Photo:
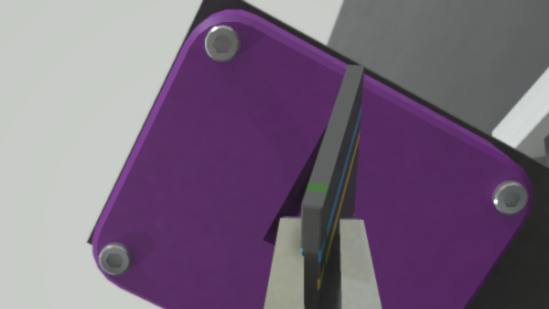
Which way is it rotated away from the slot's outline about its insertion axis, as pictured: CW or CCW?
CCW

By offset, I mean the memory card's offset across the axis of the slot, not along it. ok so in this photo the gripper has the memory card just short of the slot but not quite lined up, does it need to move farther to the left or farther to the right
farther to the left

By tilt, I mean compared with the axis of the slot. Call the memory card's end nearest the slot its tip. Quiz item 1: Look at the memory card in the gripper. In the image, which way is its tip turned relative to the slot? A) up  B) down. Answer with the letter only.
A

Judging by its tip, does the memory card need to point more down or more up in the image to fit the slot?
down

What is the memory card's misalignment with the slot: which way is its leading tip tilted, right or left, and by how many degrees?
Right, 13 degrees

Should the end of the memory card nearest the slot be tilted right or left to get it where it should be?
left

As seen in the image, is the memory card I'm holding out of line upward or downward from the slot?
upward

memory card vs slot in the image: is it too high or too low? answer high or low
high
